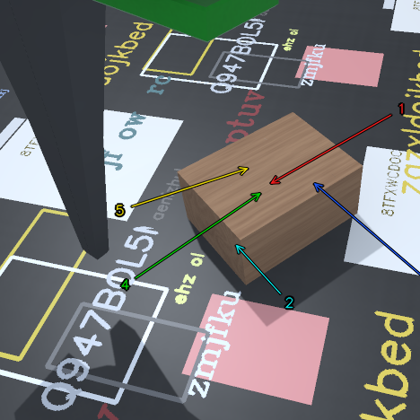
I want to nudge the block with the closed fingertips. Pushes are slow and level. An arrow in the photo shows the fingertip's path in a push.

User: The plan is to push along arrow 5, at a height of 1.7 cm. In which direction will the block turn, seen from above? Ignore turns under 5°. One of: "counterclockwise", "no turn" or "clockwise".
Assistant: clockwise
